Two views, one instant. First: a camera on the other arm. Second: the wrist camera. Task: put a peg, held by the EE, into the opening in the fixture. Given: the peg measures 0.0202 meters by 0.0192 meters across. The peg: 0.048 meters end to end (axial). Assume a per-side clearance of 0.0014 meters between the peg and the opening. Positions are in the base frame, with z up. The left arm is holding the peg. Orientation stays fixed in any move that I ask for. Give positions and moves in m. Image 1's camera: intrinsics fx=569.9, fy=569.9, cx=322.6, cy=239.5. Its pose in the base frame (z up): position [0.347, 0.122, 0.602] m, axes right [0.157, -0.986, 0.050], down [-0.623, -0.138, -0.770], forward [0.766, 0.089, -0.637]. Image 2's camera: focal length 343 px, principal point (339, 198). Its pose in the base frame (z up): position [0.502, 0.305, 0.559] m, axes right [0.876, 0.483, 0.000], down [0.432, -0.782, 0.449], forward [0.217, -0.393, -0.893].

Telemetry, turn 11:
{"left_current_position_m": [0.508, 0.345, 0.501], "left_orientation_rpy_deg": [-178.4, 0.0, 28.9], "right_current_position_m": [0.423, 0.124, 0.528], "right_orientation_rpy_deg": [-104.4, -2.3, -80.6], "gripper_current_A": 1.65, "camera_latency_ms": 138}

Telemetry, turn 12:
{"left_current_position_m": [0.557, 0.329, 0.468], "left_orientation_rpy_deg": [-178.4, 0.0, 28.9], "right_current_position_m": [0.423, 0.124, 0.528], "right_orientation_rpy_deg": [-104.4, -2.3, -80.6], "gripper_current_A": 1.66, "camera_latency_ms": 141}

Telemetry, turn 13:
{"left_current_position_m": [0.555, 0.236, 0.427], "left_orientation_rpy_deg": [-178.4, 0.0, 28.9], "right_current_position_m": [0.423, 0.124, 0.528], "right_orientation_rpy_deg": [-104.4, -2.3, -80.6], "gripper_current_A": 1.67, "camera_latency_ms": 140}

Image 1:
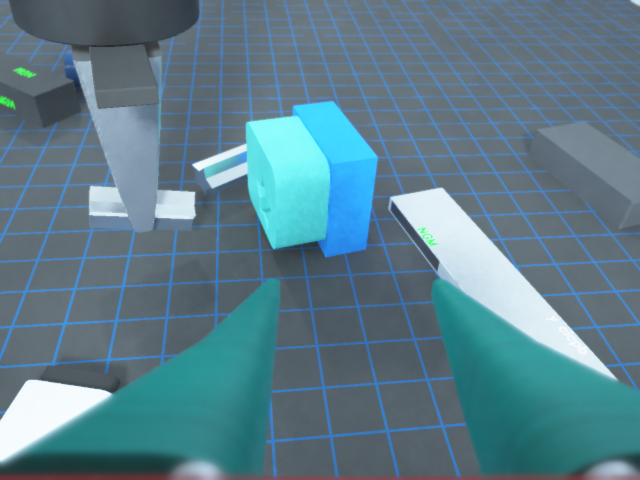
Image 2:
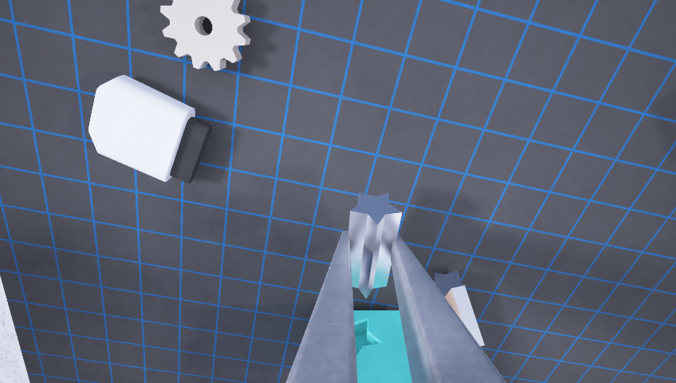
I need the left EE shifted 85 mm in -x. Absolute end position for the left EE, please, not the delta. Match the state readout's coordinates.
[0.470, 0.236, 0.427]
